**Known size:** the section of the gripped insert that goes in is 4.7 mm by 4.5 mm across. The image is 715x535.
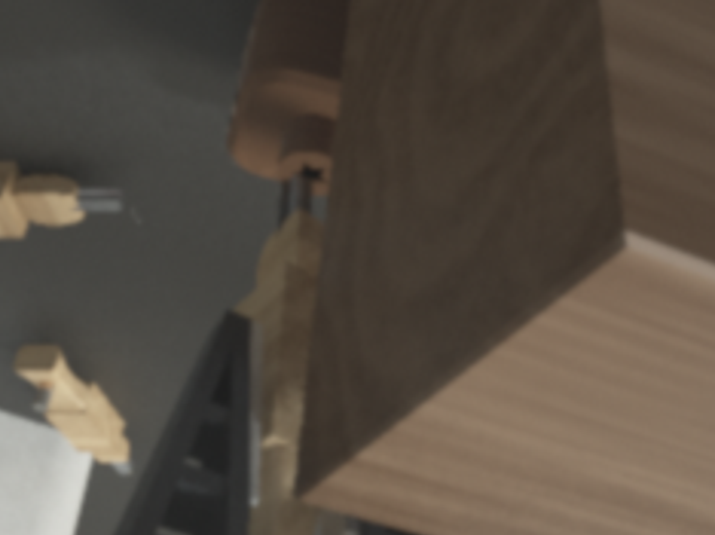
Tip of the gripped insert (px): [297, 182]
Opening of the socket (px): [310, 174]
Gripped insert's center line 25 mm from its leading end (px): [289, 310]
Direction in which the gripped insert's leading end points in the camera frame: [0.05, -0.71, 0.70]
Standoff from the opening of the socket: 5.3 mm
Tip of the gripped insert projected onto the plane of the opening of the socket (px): [301, 156]
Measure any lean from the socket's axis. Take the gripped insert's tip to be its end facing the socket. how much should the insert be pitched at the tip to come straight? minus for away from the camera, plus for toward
+8°
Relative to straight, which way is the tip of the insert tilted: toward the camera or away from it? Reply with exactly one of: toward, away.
away
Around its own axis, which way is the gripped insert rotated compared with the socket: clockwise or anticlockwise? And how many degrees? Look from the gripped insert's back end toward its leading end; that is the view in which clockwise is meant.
Hard to tell from this view: somewhere between 51° clockwise and 14° clockwise. A closer look or another angle would help.
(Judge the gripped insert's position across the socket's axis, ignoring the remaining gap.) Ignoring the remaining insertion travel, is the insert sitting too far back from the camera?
No.
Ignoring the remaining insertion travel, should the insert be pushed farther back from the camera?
Yes.
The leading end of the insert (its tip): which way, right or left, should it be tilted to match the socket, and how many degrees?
Right, 3°
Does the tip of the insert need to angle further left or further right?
Further right
